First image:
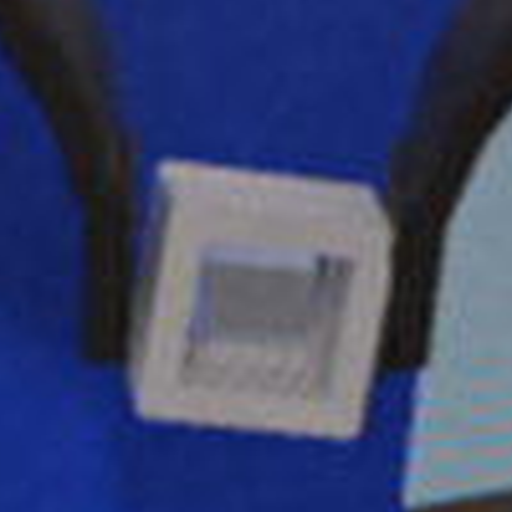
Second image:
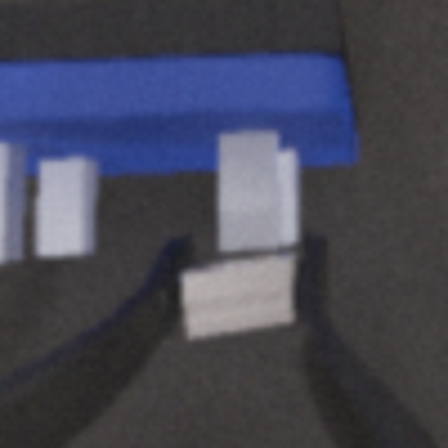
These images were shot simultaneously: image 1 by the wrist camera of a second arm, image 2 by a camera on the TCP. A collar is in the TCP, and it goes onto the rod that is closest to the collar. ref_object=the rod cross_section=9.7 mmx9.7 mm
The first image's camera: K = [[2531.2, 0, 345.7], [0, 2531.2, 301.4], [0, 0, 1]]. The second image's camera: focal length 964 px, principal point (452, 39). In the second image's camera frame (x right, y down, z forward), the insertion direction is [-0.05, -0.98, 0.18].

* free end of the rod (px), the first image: (257, 318)
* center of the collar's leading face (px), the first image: (248, 277)
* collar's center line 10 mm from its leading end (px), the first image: (266, 320)
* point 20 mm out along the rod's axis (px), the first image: (271, 401)
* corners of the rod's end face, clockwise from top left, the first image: (206, 261), (318, 269), (306, 374), (196, 366)
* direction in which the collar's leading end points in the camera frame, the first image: [-0.18, -0.36, 0.92]
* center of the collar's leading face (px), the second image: (240, 262)
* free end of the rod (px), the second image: (250, 248)
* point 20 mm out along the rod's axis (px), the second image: (251, 361)
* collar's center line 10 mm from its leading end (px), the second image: (246, 319)
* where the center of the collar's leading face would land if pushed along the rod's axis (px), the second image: (240, 249)
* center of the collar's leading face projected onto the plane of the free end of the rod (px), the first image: (247, 269)

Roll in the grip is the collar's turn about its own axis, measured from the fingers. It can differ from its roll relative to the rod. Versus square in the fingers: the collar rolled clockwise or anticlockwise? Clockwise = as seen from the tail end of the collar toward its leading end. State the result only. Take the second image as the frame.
clockwise

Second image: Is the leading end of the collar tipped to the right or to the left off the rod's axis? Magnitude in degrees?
left, 5°

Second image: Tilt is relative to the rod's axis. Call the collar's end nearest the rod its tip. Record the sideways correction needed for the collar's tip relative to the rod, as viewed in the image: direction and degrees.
Right, 5°

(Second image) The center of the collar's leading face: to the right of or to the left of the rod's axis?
left

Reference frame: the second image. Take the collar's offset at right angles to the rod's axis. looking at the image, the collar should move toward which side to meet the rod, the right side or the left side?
the right side

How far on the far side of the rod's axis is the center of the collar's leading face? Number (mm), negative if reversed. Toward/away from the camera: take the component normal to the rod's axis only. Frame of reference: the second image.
-4.2

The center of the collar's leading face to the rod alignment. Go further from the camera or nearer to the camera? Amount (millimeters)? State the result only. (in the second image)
further, 4.2 mm
